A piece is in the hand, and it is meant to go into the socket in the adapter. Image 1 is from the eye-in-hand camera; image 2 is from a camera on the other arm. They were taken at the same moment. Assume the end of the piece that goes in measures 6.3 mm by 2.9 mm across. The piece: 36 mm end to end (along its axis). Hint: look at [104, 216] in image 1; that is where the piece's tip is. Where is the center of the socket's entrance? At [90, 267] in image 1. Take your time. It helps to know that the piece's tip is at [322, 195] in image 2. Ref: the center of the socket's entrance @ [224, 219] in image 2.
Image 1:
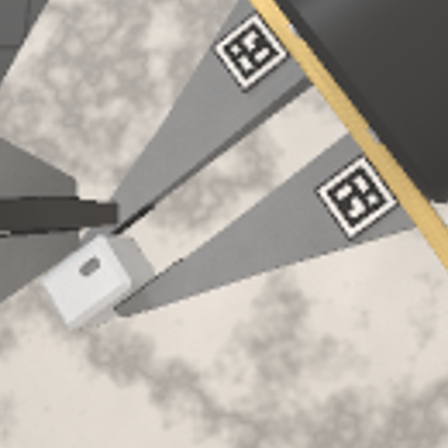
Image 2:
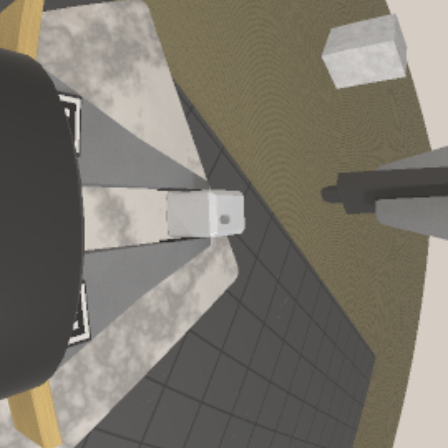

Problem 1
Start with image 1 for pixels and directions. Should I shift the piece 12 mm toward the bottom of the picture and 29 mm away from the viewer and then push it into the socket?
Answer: No. Roll the piece 30.0° anticlockwise, as seen from its rear end. Then make that move, and slide it straight in.
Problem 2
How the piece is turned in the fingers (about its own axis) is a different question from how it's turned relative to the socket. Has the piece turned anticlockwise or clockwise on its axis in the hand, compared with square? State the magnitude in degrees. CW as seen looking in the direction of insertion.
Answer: Unclear from this view: probably between 5.0° clockwise and 29.0° anticlockwise. I'd look again from closer, or from another side.
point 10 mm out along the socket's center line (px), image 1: [73, 267]
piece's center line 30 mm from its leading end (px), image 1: [27, 214]
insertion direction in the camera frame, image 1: [0.40, 0.05, 0.91]
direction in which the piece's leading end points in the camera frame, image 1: [0.43, 0.02, 0.90]
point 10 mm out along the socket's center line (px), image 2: [247, 218]
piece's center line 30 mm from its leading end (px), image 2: [438, 190]
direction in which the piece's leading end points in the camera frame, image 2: [-0.89, 0.03, 0.45]
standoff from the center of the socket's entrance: 49 mm
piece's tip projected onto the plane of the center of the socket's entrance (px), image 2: [174, 203]
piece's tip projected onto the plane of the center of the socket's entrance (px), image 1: [184, 222]
